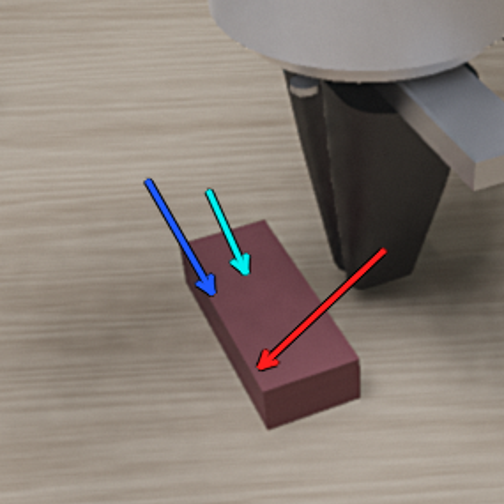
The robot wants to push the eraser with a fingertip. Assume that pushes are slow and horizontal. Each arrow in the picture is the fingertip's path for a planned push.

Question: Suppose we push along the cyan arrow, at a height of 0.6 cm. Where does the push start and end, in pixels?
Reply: From (209, 192) to (245, 271)

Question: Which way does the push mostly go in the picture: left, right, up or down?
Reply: down

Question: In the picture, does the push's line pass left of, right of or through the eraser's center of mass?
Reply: Through it

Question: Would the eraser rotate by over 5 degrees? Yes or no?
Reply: No
